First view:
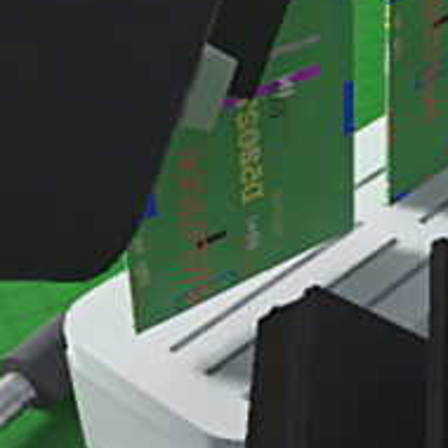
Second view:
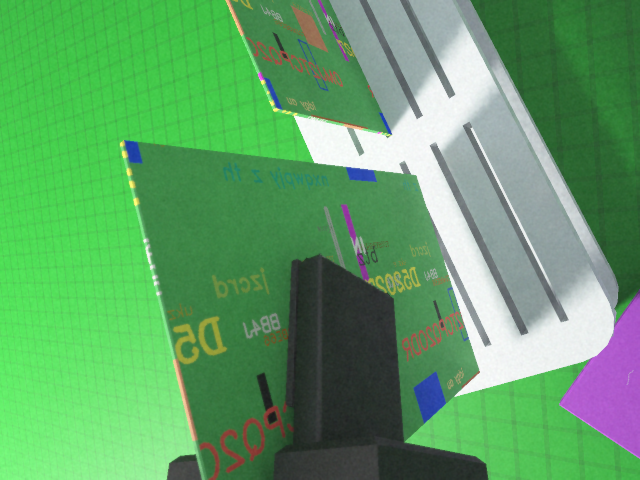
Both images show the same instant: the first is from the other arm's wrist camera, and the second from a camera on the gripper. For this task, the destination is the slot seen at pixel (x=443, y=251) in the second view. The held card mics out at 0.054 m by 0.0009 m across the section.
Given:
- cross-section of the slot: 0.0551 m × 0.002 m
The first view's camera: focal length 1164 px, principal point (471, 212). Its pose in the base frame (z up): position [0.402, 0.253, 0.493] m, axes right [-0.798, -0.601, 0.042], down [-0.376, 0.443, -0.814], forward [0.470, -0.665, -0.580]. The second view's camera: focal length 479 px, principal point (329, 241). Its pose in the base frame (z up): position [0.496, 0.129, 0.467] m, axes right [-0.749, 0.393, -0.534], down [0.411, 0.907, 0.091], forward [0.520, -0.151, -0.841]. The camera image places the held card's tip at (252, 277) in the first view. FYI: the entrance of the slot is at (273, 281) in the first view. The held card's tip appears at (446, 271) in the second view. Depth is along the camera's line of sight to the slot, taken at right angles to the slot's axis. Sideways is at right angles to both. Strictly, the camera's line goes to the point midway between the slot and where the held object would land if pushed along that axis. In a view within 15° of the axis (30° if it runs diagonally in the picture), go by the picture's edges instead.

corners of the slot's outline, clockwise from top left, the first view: (168, 348), (357, 220), (364, 224), (175, 352)
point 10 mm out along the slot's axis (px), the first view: (270, 242)
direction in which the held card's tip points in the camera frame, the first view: [-0.05, 0.84, 0.54]
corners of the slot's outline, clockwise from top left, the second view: (399, 164), (405, 161), (491, 343), (484, 345)
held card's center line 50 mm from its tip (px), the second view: (342, 303)
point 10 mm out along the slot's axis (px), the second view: (430, 255)
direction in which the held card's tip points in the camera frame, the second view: [0.57, -0.06, 0.82]
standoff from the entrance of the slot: 0.43 cm
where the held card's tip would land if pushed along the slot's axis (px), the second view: (451, 269)
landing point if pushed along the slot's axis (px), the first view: (254, 293)
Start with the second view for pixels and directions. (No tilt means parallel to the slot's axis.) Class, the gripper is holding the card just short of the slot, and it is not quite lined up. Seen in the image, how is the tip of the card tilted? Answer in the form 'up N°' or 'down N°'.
down 2°
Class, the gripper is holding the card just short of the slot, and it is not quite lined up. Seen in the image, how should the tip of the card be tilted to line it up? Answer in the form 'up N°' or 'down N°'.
up 2°
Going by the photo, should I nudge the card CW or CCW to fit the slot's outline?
Nudge it 7° CCW.
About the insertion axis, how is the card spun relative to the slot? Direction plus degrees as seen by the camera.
CW 7°
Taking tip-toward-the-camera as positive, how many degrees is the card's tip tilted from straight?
2 degrees
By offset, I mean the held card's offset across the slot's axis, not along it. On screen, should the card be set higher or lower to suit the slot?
higher
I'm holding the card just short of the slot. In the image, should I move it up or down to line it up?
up
